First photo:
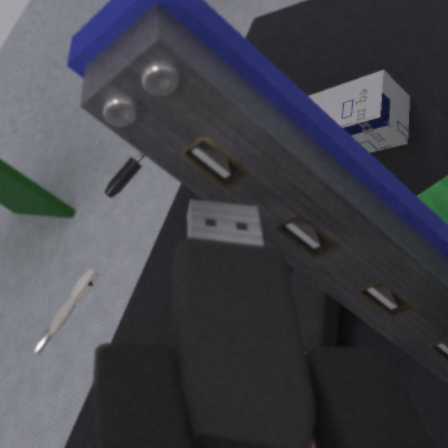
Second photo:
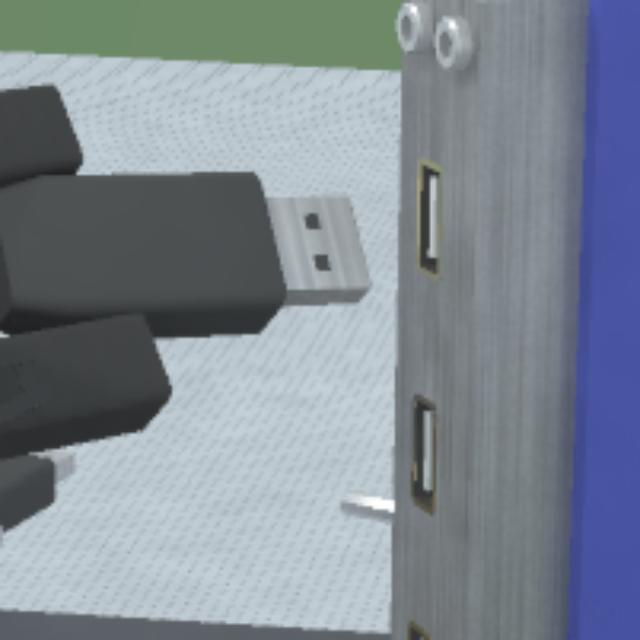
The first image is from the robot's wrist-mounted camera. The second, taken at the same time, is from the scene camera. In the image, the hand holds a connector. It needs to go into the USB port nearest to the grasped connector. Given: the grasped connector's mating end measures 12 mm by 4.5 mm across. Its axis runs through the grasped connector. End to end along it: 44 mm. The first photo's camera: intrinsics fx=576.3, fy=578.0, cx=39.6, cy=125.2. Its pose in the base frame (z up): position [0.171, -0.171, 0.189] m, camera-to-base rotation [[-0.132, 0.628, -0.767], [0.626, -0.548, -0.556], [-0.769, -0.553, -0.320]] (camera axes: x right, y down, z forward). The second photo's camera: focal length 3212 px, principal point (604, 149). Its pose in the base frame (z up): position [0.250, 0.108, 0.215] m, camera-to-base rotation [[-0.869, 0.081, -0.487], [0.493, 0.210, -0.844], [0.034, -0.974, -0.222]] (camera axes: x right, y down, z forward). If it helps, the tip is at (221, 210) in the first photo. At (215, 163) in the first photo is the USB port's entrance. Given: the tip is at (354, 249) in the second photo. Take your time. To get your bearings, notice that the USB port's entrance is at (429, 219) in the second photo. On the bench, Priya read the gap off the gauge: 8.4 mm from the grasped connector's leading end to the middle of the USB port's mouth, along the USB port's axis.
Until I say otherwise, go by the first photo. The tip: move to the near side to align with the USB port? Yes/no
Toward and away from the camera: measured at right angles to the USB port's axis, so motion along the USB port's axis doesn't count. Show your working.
The first photo: tip at (221, 210), USB port at (215, 163)
The second photo: tip at (354, 249), USB port at (429, 219)
Let g be the gap along the axis, d the offset away from the first photo's camera, and s the offset to the right in the first photo
s ≈ -0.1 mm
In the first photo it looks 8.8 mm out along the axis: 0.68 g + 0.73 d = 8.8
In the second photo it looks 2.6 mm across the axis (down is positive): 0.64 d + 0.77 s = 2.6
Solving: g = 8.5 mm, d = 4.2 mm
So: yes

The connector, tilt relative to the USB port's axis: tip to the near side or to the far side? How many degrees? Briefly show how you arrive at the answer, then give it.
If it were straight, the connector would be seen about 47° from end-on
It's seen about 44° from end-on
Its back end leans 47 - 44 = 3° to the near side, so its tip points to the far side
So: 3 deg to the far side

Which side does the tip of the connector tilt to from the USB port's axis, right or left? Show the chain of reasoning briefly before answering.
Tip at (221, 210)
30 mm back along its center line: (235, 357)
If it were straight, that would be at (244, 364)
The difference has a component of 7.4 px left
At about 7.24 px/mm, that's 7.4 / 7.24 = 1.0 mm
Its back end leans asin(1.0 / 30) = 2° that way, so its tip points right
So: right

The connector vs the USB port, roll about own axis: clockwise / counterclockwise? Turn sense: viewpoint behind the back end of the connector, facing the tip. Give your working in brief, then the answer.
Across its tip, its midline runs from (188, 207) to (255, 214)
Matched to the USB port, that would run from (199, 192) to (243, 228)
So it's rolled about 40° counterclockwise
So: counterclockwise

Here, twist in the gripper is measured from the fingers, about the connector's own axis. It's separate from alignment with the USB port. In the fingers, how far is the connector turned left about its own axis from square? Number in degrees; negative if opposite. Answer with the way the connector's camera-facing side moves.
0
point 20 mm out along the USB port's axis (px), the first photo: (227, 245)
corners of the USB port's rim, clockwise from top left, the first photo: (183, 152), (203, 139), (246, 174), (226, 186)
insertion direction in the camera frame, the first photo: [0.13, -0.63, 0.77]
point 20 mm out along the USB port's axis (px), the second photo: (271, 235)
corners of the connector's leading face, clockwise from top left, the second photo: (350, 194), (373, 287), (358, 304), (335, 212)
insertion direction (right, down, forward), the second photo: [0.87, -0.08, 0.49]
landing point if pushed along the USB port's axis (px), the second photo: (419, 242)
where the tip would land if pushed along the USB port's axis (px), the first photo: (216, 179)
